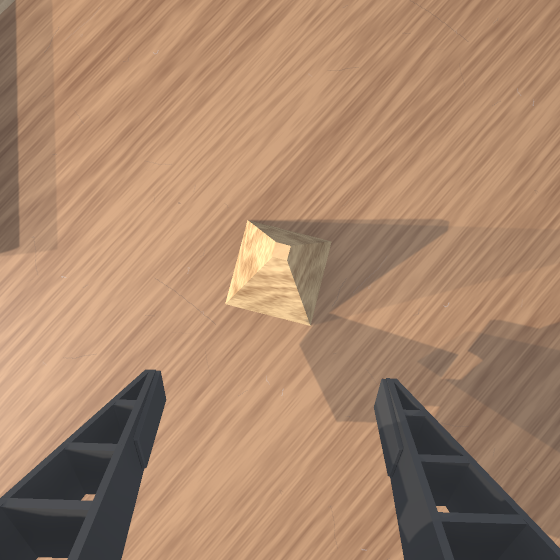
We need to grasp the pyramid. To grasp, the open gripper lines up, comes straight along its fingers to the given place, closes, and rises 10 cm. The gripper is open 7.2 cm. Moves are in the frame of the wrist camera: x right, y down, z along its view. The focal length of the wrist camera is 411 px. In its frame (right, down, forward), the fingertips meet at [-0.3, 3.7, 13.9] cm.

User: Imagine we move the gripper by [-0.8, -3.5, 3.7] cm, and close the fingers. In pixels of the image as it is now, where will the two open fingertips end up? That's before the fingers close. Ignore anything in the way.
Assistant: [169, 281] and [337, 288]

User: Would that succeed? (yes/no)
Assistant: yes

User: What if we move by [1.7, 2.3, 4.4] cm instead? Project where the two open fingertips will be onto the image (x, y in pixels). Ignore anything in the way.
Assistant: [230, 410] and [391, 416]

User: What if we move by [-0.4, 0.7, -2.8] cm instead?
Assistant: [120, 437] and [388, 447]

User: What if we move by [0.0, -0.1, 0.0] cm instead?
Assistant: [164, 382] and [377, 390]
